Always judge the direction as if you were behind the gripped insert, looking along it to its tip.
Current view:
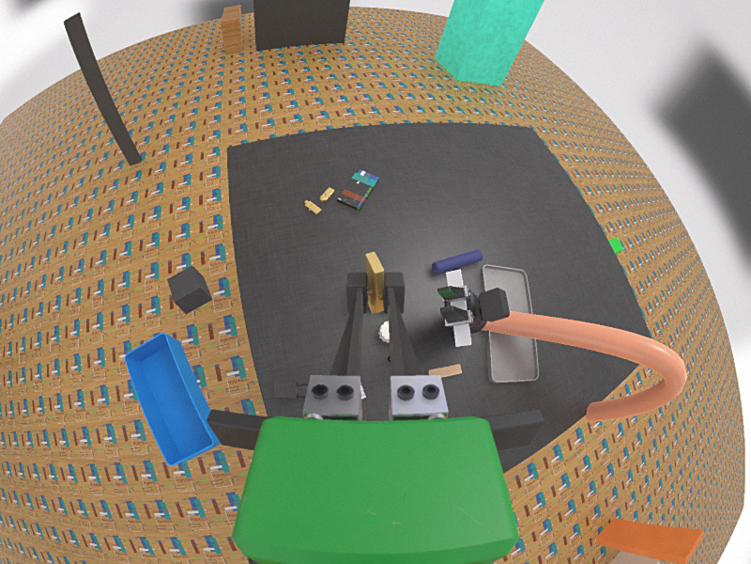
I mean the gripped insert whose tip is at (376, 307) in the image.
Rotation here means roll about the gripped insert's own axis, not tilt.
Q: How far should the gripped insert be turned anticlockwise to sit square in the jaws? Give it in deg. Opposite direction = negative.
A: -20
